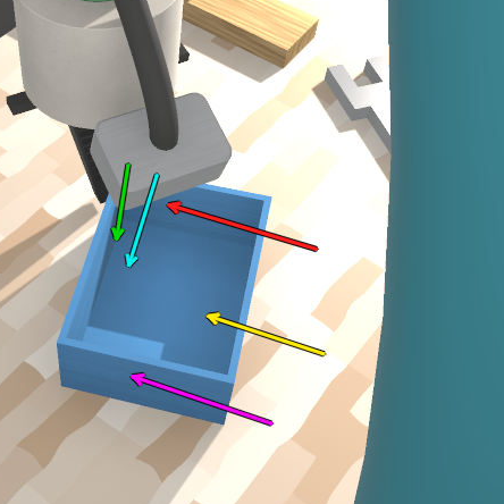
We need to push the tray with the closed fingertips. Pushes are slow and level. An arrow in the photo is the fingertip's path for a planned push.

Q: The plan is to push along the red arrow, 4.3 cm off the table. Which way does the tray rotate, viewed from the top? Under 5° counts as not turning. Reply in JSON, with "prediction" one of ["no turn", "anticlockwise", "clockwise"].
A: {"prediction": "anticlockwise"}
